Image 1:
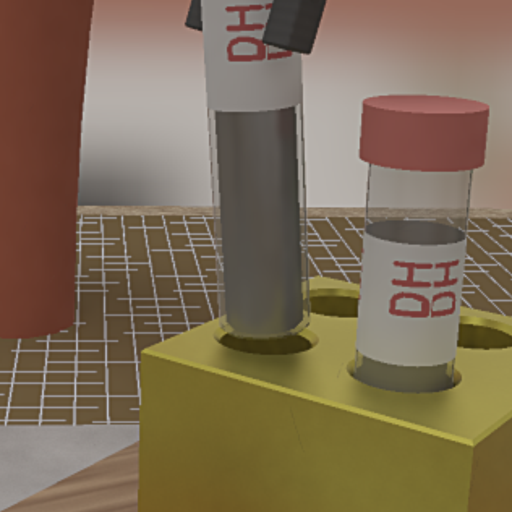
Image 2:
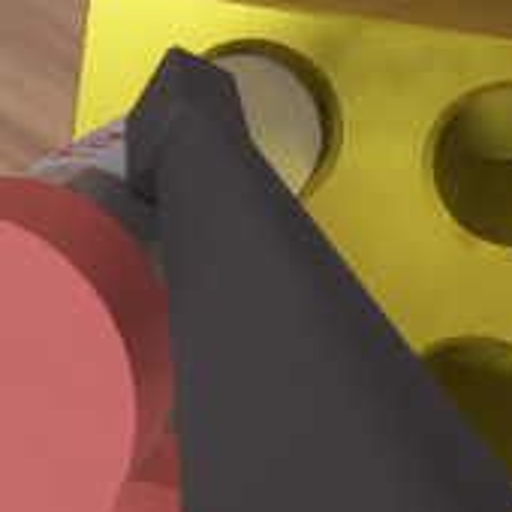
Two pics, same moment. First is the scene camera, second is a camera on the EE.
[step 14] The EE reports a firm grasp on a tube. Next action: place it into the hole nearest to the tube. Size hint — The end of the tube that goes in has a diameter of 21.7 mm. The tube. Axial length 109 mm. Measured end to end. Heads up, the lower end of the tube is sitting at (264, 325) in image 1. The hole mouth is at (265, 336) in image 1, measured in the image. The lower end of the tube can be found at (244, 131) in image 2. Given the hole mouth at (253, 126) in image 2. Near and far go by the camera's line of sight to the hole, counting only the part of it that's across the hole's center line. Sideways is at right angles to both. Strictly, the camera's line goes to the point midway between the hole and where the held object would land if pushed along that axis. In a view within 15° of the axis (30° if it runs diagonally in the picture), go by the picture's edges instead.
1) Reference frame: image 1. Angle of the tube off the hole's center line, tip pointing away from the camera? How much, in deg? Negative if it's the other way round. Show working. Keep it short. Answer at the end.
If it were straight, the tube would be seen about 71° from end-on
It's seen about 70° from end-on
Its tail end leans 71 - 70 = 1° toward the camera, so its tip points away from the camera
So: 1

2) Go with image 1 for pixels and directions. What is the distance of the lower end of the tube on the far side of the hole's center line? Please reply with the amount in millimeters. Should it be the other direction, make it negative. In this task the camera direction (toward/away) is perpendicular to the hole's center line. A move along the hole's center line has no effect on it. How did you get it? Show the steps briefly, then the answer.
Image 1: tip at (264, 325), hole at (265, 336)
Image 2: tip at (244, 131), hole at (253, 126)
Let g be the gap along the axis, d the offset away from image 1's camera, and s the offset to the right in image 1
s ≈ -0.4 mm
In image 1 it looks 2.7 mm out along the axis: 0.94 g + 0.33 d = 2.7
In image 2 it looks 1.2 mm out along the axis: 0.27 g - 0.74 d + 0.61 s = 1.2
Solving: g = 3.2 mm, d = -0.8 mm
So: -0.8

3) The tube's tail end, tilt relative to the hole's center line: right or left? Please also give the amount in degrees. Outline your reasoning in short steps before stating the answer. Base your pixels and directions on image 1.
Tip at (264, 325)
50 mm back along its center line: (255, 120)
If it were straight, that would be at (274, 119)
The difference has a component of 19.2 px left
At about 4.39 px/mm, that's 19.2 / 4.39 = 4.4 mm
Its tail end leans asin(4.4 / 50) = 5° that way, so its tip points right
So: 5° left
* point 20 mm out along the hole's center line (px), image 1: (269, 257)
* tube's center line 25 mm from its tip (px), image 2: (206, 165)
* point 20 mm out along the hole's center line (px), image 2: (234, 163)
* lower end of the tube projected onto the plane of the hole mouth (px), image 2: (246, 126)
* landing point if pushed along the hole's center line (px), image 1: (264, 338)

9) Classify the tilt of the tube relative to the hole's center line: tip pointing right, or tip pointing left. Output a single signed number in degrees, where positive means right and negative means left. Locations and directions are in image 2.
5
